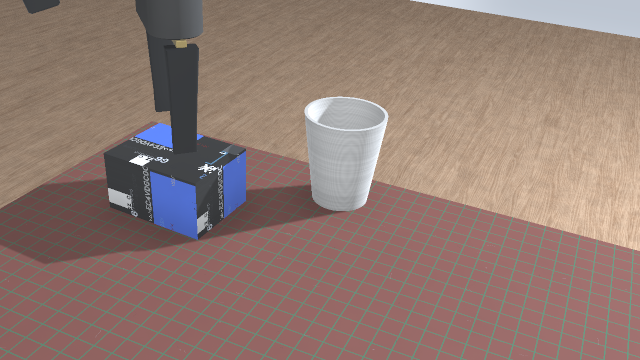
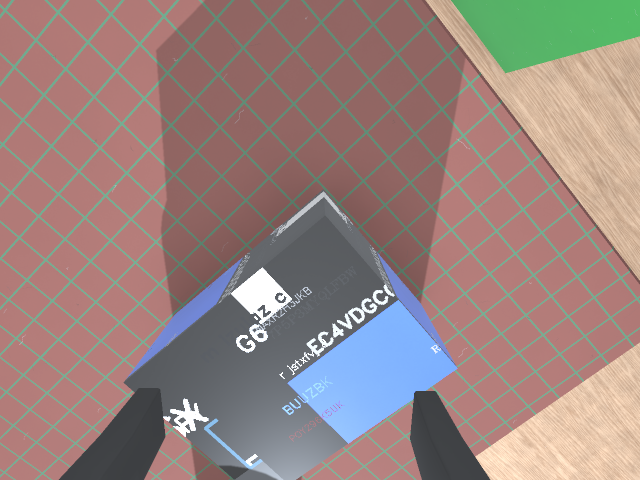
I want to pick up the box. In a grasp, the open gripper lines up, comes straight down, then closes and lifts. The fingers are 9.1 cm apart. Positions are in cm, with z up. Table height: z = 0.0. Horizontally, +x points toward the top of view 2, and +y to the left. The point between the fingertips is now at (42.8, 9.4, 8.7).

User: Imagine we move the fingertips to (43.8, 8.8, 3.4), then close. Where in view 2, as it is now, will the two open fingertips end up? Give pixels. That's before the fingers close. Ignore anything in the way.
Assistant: (213, 320) and (400, 323)

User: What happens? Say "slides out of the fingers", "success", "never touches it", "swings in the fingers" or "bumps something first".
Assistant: bumps something first
